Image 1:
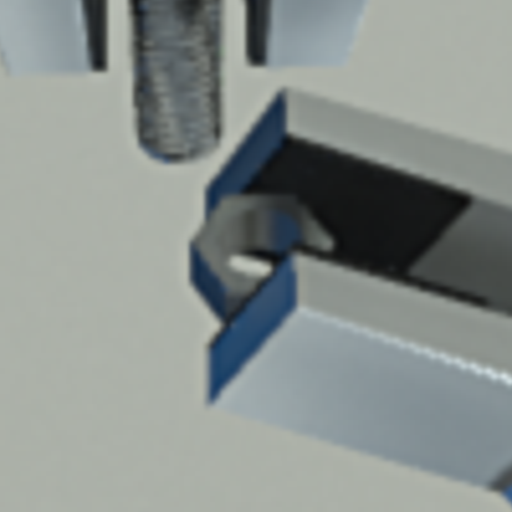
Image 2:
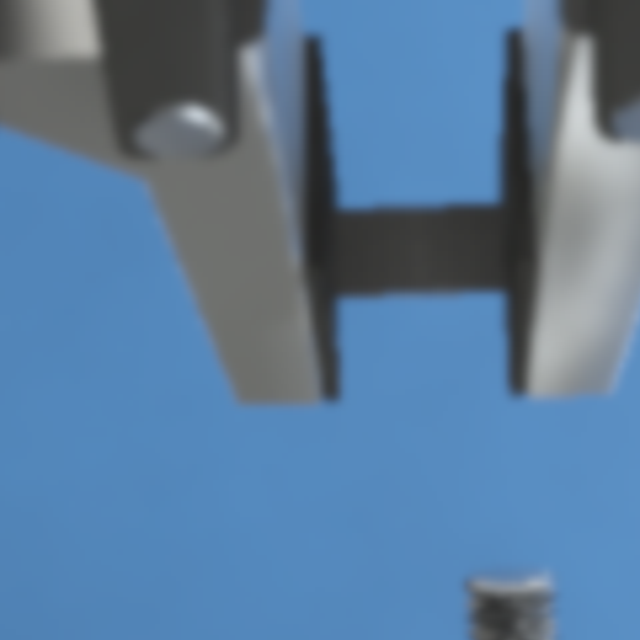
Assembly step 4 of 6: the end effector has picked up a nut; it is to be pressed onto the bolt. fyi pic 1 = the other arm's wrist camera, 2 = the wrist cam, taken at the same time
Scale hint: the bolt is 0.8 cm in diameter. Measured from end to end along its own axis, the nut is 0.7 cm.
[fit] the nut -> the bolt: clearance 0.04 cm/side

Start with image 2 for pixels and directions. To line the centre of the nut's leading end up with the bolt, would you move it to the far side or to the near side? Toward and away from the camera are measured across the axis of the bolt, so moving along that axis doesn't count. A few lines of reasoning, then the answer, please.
Image 2: leading end at (421, 294), bolt at (510, 575)
Image 1: leading end at (261, 241), bolt at (179, 134)
Let g be the gap along the axis, d the offset away from image 2's camera, and s the offset to the right in image 2
s ≈ -6.5 mm
In image 2 it looks 21.9 mm out along the axis: 0.98 g + 0.18 d = 21.9
In image 1 it looks 8.0 mm across the axis (right is positive): -1.0 d = 8.0
Solving: g = 23.8 mm, d = -8.0 mm
=> Far side
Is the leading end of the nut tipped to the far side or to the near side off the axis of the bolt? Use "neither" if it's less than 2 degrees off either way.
neither
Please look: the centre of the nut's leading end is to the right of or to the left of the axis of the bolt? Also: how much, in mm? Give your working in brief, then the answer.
Leading end at (421, 294), bolt at (510, 575)
Gap along the axis ≈ 23.8 mm
Pushed straight on, it lands at (430, 595)
Its miss has a component of 79.8 px left
Scale that way ≈ 12.34 px/mm
Offset = 79.8 / 12.34 = 6.5 mm
=> Left, 6.5 mm
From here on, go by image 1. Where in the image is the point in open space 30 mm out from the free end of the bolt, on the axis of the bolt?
(185, 331)
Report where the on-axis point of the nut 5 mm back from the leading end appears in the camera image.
(260, 271)
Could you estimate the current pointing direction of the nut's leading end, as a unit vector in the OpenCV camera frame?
[-0.02, -0.71, -0.71]
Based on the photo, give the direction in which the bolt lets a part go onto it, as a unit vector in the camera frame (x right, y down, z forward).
[-0.02, -0.71, -0.71]
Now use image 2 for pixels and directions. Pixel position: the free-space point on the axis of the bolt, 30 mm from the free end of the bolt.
(500, 213)
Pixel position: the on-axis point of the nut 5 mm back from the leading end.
(419, 230)
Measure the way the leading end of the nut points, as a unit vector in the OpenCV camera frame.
[0.03, 1.00, 0.07]
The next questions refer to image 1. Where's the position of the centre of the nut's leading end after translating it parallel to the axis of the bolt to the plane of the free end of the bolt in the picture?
(264, 79)
